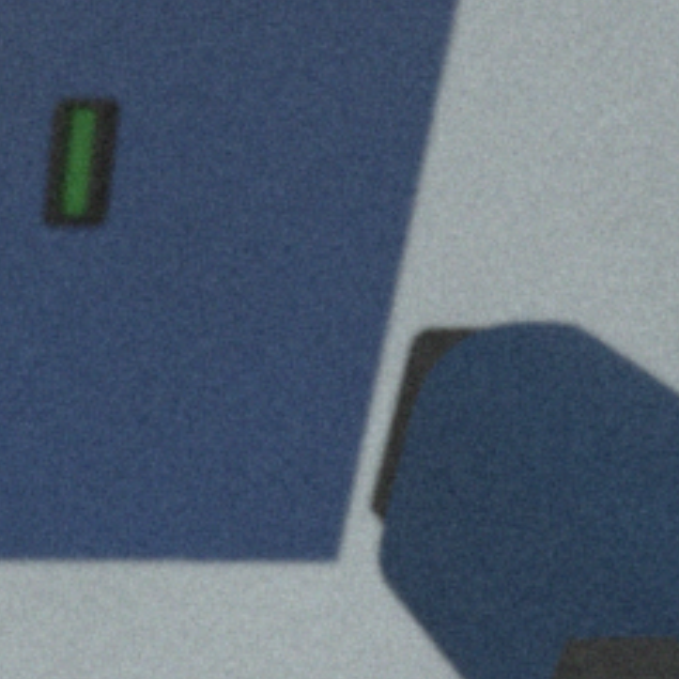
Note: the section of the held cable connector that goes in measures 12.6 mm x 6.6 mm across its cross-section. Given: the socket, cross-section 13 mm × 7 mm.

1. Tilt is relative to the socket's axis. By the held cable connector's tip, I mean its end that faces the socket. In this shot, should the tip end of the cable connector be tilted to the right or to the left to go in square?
It should be tilted to the right.

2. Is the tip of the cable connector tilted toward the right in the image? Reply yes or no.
no

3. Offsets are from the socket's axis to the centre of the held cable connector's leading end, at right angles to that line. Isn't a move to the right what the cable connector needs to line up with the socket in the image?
No

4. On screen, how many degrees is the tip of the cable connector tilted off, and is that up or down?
4°, up

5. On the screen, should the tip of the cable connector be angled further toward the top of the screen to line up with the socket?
No

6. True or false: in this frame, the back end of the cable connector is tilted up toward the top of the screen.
False

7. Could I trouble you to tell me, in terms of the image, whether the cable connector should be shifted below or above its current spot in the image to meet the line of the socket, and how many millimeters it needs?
Above, 3.0 mm
